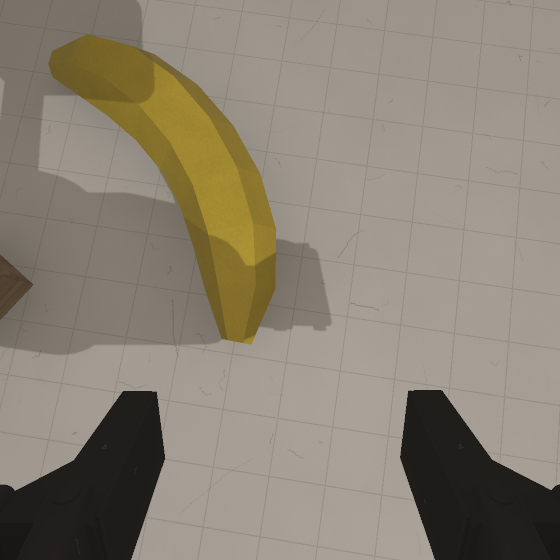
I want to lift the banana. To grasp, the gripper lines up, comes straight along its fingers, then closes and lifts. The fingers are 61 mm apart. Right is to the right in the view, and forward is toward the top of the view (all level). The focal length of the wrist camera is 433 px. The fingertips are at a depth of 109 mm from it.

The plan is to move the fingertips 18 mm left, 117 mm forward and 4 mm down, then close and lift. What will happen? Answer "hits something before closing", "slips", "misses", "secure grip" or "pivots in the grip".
misses
